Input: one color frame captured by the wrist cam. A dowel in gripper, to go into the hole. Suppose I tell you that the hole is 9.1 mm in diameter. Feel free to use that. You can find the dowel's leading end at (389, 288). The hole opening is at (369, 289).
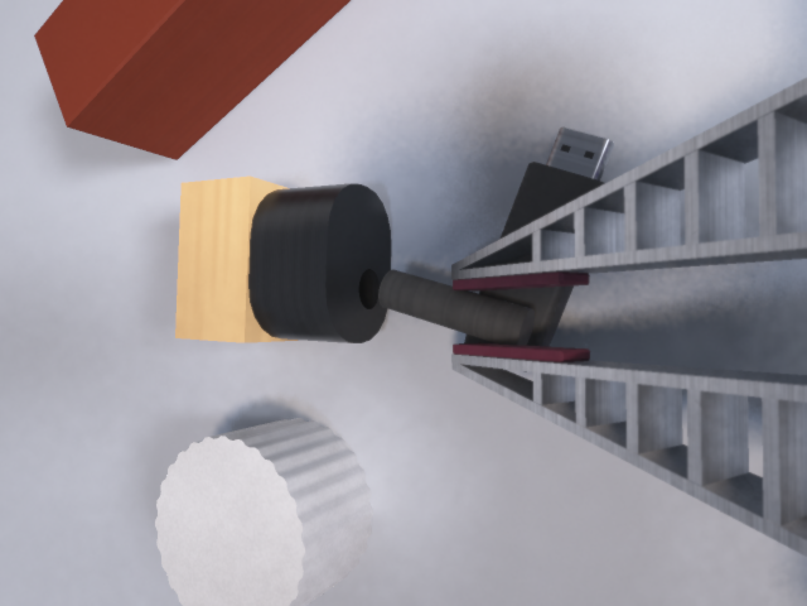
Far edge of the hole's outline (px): (379, 289)
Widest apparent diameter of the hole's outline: 40 px
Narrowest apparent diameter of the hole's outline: 20 px
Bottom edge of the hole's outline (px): (369, 309)
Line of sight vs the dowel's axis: 61°
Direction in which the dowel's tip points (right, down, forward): [-0.85, -0.26, 0.45]
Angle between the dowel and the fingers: 32°
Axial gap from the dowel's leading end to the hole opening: 7.2 mm
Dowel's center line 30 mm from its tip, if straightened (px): (526, 290)
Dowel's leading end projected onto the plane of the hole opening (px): (360, 288)

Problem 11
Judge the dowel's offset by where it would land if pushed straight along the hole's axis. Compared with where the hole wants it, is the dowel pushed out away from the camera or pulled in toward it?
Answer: Pulled in

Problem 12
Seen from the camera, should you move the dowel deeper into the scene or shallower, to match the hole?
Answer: Deeper

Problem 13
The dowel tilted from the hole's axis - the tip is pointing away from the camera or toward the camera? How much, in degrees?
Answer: Away, 1°

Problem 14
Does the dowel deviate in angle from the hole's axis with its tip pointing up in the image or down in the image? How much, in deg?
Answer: Up, 14°
